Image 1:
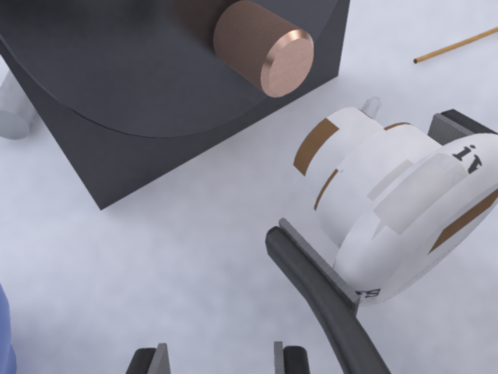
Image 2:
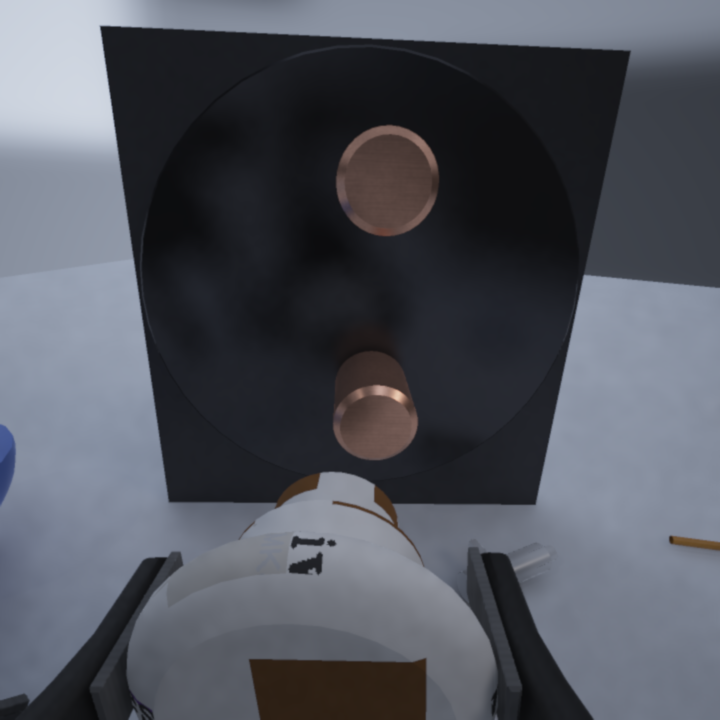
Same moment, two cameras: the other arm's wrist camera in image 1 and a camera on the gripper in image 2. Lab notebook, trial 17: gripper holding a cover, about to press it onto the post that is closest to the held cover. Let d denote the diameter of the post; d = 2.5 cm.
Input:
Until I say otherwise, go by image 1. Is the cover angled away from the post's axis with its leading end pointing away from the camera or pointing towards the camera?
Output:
away

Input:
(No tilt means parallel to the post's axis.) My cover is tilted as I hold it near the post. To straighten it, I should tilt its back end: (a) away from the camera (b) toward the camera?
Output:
a

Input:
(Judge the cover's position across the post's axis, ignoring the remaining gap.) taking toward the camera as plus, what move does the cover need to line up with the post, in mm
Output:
-0.8 mm

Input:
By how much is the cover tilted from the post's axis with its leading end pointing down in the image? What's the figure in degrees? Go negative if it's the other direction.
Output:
-3

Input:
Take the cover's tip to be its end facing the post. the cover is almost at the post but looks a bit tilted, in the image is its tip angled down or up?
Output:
its tip is angled up.
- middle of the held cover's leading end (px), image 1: (328, 146)
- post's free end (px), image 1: (291, 67)
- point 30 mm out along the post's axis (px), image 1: (356, 109)
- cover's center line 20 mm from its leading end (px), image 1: (374, 187)
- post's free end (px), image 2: (375, 427)
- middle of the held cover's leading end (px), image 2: (335, 524)
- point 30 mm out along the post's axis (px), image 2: (384, 492)
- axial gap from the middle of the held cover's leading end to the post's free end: 30.5 mm
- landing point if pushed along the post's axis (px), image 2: (337, 452)
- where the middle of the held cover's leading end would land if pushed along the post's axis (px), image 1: (268, 100)
